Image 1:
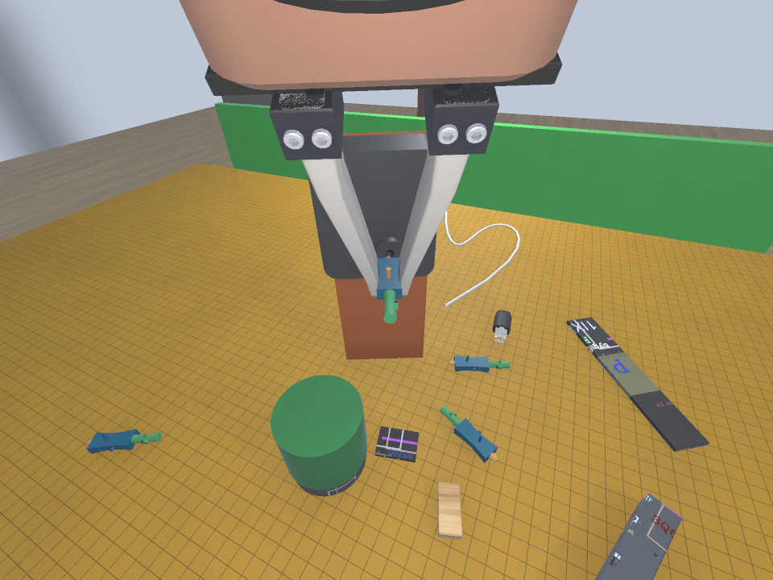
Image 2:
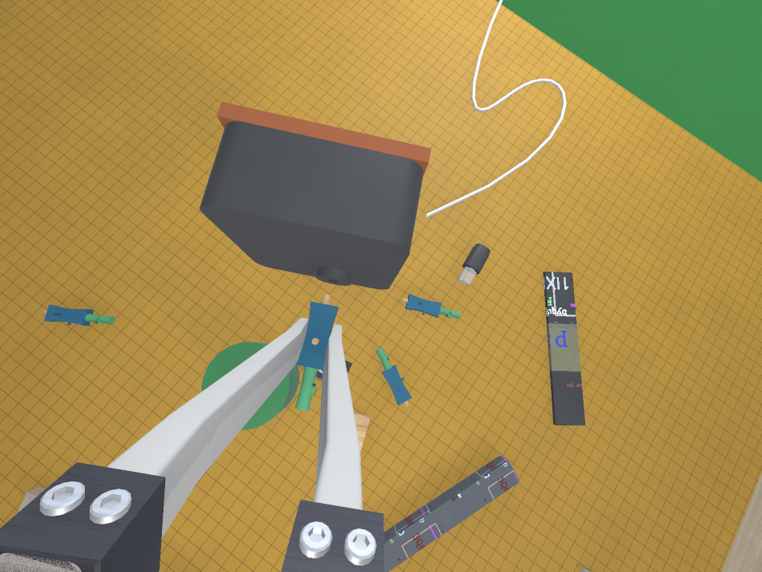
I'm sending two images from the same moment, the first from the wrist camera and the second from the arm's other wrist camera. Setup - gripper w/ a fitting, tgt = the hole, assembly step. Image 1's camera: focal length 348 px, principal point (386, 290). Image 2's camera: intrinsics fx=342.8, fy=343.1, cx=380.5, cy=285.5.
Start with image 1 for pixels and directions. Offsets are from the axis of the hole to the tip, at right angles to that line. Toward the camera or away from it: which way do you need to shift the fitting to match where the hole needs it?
Away
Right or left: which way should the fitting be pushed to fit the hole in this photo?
It should be pushed to the right.
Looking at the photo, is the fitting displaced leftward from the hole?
Yes
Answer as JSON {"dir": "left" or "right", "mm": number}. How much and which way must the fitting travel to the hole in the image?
{"dir": "right", "mm": 1}
